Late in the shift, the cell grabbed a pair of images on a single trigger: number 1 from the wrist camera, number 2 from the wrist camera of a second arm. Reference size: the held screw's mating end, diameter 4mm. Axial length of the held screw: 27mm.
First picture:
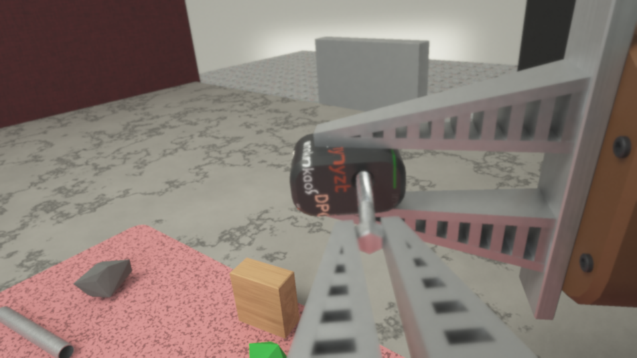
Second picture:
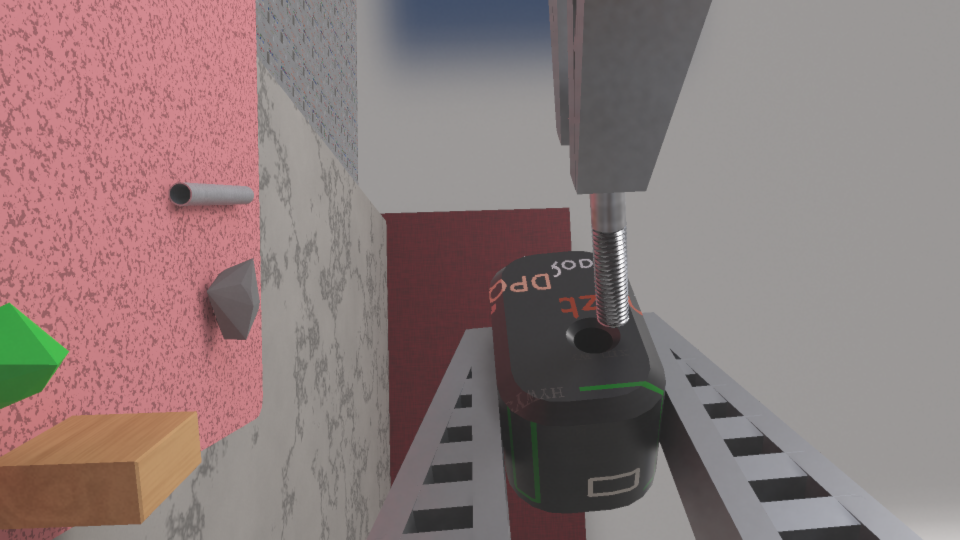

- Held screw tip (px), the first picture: (363, 177)
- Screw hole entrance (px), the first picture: (363, 180)
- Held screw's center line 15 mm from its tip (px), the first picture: (366, 210)
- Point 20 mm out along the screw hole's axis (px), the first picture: (370, 221)
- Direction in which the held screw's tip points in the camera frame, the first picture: [0.04, -0.54, 0.84]
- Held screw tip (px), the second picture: (612, 318)
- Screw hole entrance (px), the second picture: (593, 334)
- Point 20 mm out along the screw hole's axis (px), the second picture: (595, 196)
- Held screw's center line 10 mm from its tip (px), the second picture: (609, 251)
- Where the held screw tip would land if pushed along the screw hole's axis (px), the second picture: (612, 333)
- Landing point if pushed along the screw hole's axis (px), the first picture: (362, 173)
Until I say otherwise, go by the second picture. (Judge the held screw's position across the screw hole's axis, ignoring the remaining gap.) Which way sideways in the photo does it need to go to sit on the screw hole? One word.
left
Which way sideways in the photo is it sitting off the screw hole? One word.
right
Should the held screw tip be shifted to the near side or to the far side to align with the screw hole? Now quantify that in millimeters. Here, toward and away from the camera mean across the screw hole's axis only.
0.6 mm to the near side
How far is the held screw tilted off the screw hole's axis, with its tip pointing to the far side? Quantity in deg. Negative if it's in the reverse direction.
-1
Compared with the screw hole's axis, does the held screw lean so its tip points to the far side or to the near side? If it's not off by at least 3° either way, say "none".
none
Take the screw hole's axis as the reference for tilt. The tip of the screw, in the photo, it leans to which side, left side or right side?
right
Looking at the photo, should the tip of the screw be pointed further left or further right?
It should be pointed further left.
